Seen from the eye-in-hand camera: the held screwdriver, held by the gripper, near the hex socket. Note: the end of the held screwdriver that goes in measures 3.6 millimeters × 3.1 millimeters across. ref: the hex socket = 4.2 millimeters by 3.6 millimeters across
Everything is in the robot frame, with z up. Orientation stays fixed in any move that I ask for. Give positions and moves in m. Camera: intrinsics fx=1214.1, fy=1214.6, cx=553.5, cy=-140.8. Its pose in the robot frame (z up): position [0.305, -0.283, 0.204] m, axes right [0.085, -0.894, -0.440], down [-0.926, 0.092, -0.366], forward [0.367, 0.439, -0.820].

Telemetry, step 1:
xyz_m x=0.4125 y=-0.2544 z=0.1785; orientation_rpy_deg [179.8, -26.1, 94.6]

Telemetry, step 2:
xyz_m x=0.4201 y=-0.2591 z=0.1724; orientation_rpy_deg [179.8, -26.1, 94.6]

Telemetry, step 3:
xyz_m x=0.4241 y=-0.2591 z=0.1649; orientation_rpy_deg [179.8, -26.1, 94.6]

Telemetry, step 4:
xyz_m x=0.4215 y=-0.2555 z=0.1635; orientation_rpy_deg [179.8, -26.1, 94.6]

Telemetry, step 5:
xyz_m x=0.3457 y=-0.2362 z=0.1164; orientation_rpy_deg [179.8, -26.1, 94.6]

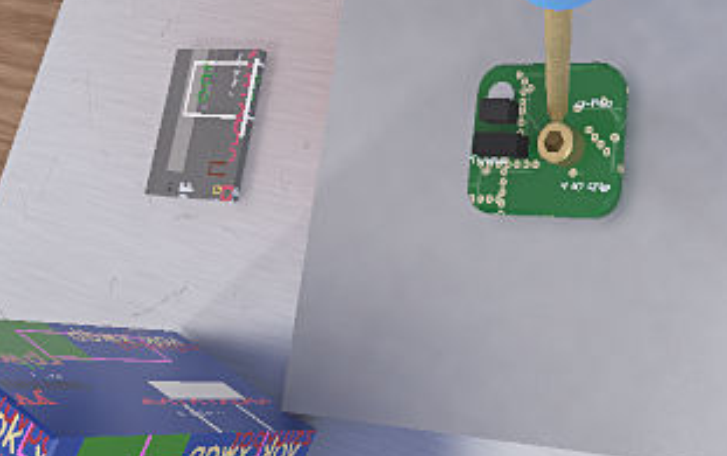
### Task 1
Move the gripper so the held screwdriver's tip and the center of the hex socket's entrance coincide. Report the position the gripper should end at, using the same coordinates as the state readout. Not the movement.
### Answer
x=0.3407 y=-0.2356 z=0.1156
